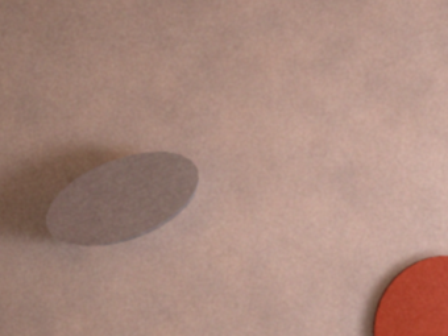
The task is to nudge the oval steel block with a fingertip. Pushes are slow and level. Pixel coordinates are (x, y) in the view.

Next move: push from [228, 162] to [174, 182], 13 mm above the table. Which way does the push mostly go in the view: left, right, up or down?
left

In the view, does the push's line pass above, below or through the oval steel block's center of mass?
Through it

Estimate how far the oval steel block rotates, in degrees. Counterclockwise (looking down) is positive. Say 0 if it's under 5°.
0
